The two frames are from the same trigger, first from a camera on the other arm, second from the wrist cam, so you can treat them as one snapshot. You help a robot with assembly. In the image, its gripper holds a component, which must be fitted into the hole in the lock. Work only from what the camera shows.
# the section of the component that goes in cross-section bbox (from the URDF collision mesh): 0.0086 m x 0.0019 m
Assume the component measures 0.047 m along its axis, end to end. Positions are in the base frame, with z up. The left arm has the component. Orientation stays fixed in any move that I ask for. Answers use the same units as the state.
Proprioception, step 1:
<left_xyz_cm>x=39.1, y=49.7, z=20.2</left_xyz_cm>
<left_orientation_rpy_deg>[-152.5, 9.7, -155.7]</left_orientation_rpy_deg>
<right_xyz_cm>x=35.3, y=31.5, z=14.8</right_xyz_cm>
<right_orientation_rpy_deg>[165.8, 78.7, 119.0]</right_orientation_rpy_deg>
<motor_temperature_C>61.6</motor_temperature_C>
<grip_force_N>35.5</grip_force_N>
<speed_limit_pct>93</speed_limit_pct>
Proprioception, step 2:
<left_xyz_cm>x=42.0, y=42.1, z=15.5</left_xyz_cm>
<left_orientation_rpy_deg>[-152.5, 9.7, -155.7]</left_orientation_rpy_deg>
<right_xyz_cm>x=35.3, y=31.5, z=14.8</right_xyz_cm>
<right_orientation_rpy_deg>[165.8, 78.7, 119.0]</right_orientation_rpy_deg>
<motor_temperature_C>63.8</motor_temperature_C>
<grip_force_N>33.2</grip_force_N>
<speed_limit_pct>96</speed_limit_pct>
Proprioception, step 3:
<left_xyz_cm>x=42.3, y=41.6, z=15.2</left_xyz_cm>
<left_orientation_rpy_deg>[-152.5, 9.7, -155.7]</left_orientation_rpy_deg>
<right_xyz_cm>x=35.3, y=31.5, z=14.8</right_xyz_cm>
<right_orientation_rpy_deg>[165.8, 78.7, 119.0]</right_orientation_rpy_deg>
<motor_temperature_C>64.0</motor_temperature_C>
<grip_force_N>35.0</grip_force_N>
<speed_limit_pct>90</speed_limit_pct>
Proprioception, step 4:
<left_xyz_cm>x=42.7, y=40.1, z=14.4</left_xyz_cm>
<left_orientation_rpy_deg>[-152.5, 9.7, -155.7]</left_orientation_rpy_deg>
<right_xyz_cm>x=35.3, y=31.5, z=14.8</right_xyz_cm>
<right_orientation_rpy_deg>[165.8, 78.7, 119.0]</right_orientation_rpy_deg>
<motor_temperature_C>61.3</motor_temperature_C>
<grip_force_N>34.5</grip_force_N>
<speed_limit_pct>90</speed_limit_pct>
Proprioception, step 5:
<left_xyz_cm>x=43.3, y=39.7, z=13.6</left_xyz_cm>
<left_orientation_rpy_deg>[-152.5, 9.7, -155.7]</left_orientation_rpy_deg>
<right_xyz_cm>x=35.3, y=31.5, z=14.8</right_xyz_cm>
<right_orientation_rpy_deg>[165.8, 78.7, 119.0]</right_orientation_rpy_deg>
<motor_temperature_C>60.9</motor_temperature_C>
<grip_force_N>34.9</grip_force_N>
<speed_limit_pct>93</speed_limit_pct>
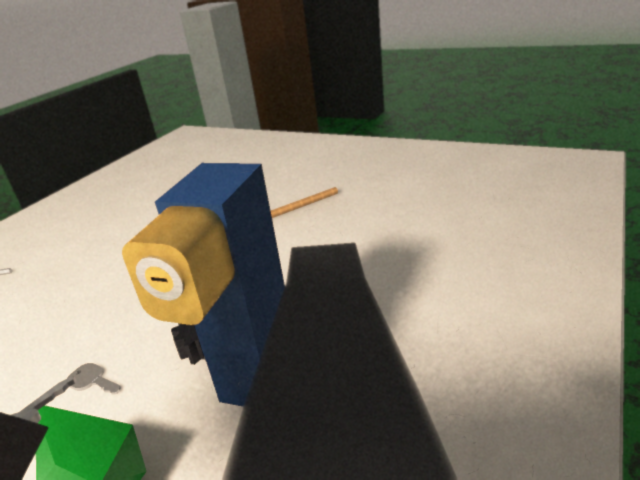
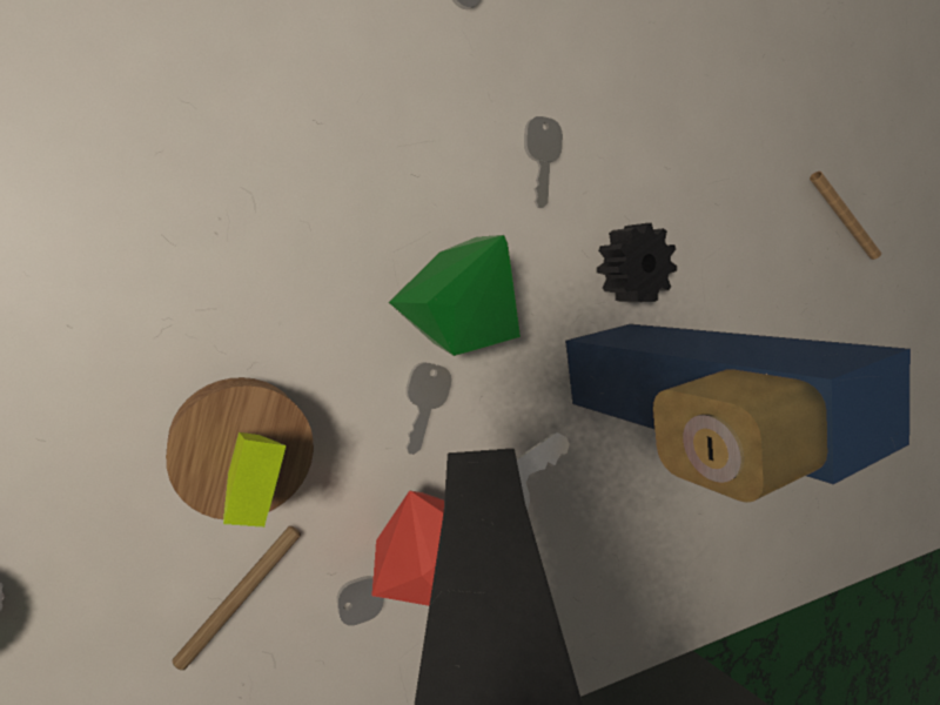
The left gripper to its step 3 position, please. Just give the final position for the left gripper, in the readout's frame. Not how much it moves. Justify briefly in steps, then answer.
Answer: Now at x=43.3, y=39.7, z=13.6
Move by x=-1.0, y=1.9, z=1.6
x: 43.3 - 1.0 = 42.3
y: 39.7 + 1.9 = 41.6
z: 13.6 + 1.6 = 15.2
Answer: x=42.3, y=41.6, z=15.2
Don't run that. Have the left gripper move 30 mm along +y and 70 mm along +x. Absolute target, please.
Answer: x=50.3, y=42.7, z=13.6
